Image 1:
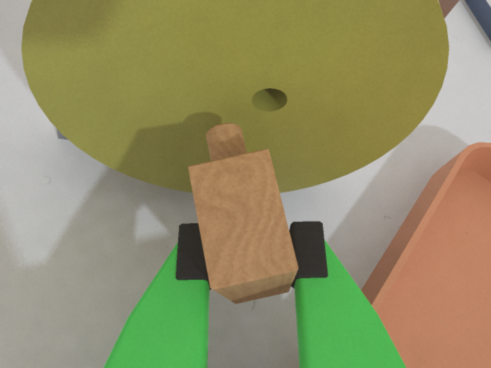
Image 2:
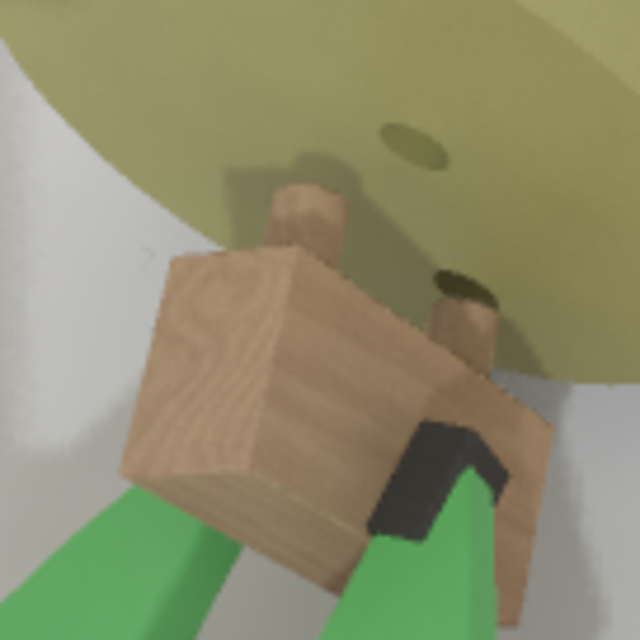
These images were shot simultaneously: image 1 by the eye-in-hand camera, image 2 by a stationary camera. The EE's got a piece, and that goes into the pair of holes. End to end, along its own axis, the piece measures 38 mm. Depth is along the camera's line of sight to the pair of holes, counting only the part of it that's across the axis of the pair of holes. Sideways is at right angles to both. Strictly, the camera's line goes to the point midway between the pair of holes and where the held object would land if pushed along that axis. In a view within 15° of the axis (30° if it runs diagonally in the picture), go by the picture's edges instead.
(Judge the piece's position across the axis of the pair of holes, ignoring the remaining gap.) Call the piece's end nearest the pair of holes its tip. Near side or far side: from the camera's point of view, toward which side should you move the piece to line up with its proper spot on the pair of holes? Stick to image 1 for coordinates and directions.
Near side
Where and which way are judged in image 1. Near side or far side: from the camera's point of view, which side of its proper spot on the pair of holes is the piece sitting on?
Far side
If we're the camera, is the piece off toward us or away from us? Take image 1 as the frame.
away from us
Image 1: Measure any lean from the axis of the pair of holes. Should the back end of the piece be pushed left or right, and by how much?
Left, 12°
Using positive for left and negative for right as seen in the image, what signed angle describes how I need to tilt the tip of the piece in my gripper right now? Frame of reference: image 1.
-12°
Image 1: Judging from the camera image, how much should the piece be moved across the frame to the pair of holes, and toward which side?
5.9 mm toward the right
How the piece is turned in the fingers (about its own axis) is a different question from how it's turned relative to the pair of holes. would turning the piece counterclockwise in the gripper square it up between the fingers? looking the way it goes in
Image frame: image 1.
no
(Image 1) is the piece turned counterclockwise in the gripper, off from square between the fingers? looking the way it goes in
yes
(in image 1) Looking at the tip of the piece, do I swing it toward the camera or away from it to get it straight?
Away
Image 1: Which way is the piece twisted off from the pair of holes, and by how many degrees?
Counterclockwise, 20°
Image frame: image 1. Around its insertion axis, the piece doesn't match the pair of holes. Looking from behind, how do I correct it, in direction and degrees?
Clockwise by 20°
